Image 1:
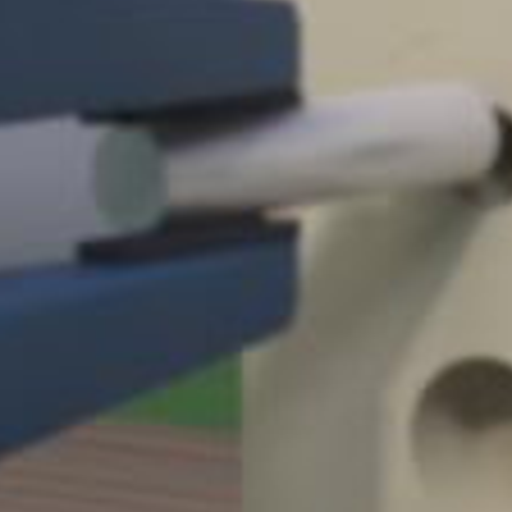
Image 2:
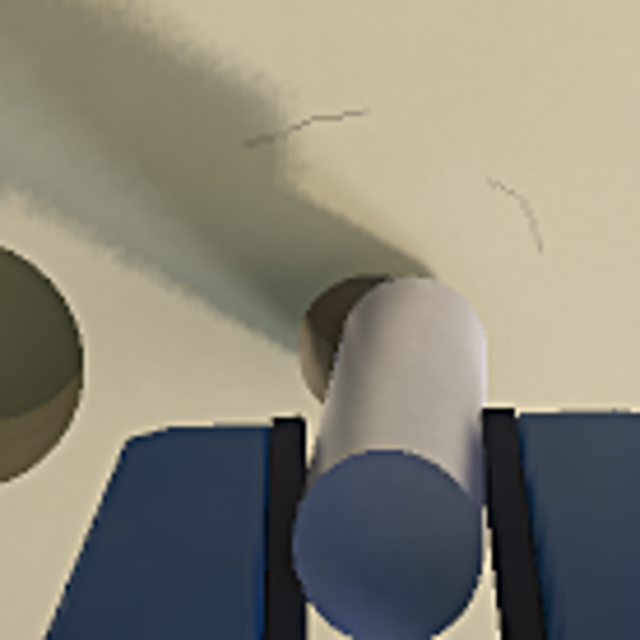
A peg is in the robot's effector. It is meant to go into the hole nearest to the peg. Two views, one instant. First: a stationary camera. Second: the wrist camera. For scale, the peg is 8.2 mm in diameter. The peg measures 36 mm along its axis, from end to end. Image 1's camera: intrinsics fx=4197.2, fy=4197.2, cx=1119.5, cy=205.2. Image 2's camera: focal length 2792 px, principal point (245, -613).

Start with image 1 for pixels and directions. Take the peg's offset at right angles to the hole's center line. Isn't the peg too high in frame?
Yes
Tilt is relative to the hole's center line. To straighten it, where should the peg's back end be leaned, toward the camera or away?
It should be leaned toward the camera.
